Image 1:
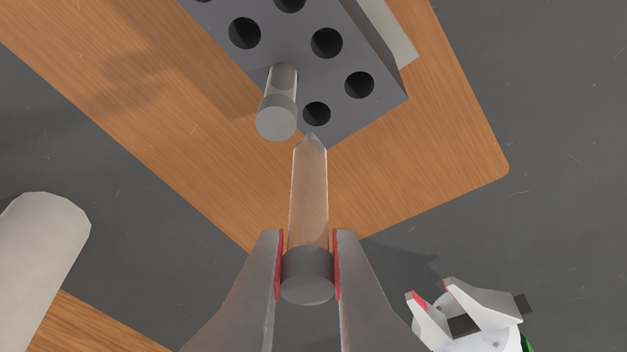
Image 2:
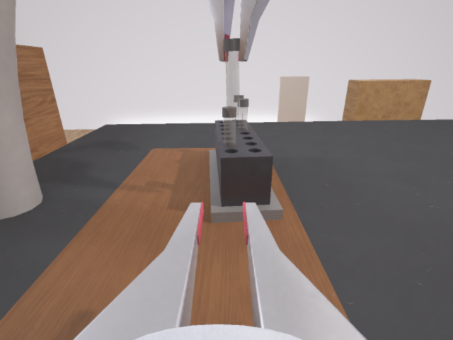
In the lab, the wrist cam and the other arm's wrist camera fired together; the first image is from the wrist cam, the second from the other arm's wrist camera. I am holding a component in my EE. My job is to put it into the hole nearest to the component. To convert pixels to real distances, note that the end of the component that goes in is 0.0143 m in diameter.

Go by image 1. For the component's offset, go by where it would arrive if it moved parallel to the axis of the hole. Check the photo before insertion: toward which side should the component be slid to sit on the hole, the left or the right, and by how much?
The right, 3 mm

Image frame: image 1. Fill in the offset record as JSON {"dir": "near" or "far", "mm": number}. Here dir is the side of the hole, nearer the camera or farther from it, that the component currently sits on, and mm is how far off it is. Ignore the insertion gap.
{"dir": "near", "mm": 9}

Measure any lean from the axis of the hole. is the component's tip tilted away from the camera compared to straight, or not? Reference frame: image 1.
no
